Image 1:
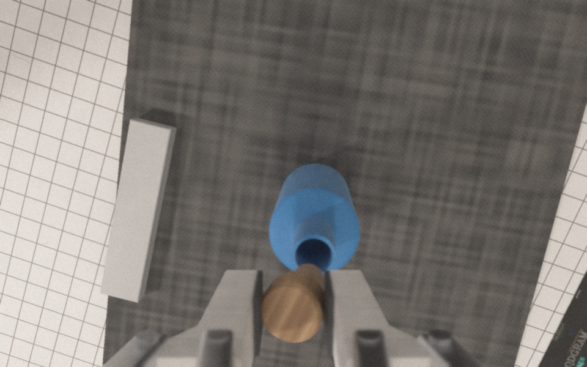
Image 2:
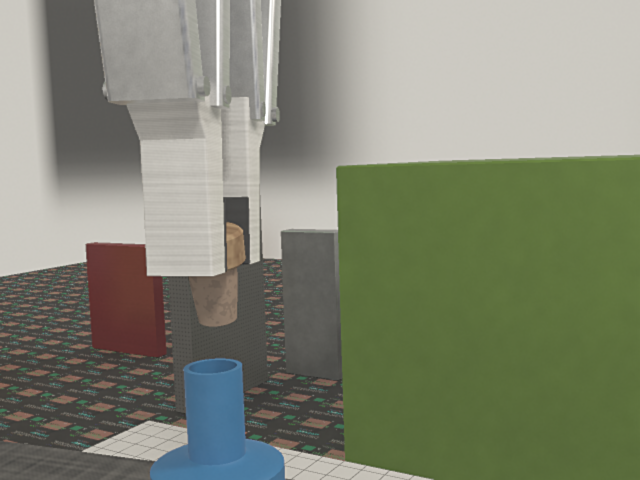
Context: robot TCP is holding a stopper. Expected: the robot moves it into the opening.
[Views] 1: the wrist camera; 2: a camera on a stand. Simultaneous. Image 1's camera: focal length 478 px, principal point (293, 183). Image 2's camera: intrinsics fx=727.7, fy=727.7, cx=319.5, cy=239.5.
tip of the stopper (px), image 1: (308, 278)
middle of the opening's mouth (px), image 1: (313, 256)
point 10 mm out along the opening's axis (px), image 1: (313, 266)
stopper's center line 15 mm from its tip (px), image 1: (298, 297)
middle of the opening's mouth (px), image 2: (212, 366)
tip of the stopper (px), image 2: (218, 318)
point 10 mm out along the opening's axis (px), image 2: (211, 332)
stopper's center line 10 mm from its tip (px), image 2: (214, 285)
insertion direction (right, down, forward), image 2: [0.03, 0.99, 0.11]
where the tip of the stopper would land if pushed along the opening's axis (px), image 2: (220, 368)
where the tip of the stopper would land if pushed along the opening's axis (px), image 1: (309, 263)

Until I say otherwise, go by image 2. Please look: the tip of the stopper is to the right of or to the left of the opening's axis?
right

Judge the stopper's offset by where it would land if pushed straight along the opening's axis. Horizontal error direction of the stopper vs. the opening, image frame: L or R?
R

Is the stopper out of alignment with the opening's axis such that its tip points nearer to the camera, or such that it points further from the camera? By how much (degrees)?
11 degrees further

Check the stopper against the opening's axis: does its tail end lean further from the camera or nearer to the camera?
nearer

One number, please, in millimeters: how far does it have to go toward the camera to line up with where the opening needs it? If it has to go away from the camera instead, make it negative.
-2 mm

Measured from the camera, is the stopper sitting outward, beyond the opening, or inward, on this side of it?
Inward

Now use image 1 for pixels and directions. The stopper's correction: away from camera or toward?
Toward the camera.

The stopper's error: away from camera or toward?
Away from the camera.
